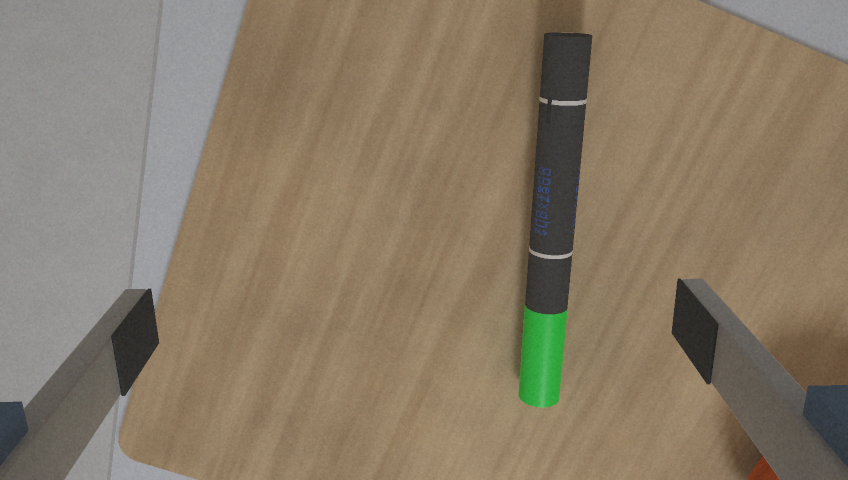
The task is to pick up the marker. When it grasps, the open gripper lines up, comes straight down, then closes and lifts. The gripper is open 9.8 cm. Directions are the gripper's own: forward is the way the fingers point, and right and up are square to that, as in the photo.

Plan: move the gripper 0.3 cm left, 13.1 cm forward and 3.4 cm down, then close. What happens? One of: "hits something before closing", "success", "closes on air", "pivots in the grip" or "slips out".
hits something before closing
